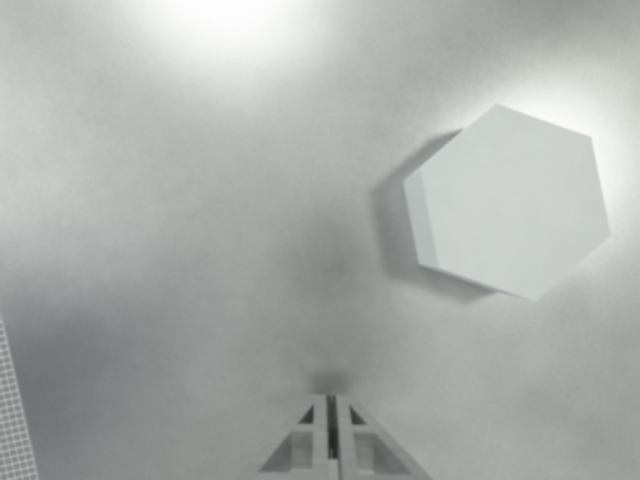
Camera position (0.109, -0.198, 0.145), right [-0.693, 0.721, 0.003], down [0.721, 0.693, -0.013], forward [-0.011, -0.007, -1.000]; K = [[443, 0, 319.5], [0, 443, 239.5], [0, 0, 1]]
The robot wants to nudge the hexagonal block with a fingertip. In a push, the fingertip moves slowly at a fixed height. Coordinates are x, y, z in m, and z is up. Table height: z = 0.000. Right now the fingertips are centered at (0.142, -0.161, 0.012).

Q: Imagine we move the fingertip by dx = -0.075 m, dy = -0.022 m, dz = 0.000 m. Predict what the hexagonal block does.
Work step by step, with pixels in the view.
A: The push goes from (330, 409) to (451, 178).
In the view, it goes mostly up.
The center of mass is at (497, 206).
The push's line passes left of the center of mass.
Pushing up, left of the center of mass, turns it clockwise.
Answer: It slides, and turns clockwise by about 30° (seen from above).
